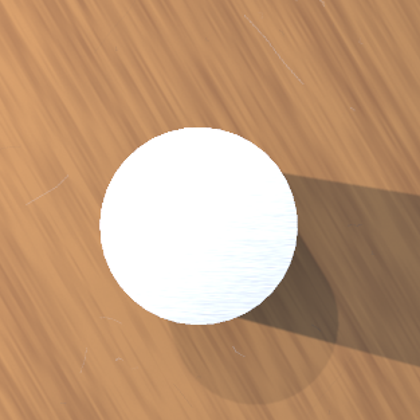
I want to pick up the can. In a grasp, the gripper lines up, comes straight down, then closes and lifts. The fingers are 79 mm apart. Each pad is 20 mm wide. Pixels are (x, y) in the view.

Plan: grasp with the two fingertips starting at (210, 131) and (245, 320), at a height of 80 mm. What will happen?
It's held firmly, and lifts cleanly.
